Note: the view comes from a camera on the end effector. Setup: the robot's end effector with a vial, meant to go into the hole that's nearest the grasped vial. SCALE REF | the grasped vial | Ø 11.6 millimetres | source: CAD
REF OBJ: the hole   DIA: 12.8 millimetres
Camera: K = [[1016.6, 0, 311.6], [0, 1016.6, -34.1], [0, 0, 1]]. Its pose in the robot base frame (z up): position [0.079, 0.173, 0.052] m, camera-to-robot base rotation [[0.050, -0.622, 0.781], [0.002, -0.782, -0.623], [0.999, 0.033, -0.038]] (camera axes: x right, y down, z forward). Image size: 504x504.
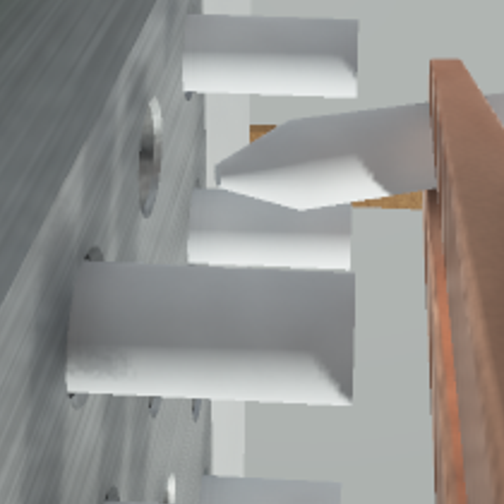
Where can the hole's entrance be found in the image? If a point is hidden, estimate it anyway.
(151, 157)
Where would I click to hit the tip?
(217, 175)
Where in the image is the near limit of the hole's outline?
(140, 156)
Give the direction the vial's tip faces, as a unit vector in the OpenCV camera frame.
[-0.93, 0.07, -0.35]
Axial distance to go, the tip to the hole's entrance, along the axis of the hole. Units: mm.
7.6 mm
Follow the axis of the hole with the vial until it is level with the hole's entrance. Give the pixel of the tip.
(157, 173)
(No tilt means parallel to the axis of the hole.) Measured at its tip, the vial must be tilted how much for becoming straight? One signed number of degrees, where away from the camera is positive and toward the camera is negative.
+22°
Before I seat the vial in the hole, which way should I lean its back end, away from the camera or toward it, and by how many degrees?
Toward the camera, by 22 degrees.
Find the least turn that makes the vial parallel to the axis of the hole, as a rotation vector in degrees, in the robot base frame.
[-10, -22, 0]
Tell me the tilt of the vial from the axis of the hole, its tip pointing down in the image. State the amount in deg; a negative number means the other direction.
10
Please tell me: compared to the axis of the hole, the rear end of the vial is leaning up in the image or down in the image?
up
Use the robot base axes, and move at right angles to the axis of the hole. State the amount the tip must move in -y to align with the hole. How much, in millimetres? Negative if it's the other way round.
-5.1
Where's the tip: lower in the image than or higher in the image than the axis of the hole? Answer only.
lower
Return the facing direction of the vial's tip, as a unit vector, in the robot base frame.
[-0.37, 0.17, -0.92]
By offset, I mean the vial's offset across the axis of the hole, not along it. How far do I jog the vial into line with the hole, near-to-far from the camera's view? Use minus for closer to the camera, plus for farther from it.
-5.1 mm
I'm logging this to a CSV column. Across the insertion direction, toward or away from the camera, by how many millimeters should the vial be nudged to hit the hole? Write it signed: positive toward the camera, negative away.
5.1
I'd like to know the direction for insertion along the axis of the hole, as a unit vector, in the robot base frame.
[0.00, 0.00, -1.00]
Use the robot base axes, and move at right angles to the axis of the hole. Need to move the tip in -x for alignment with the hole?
yes
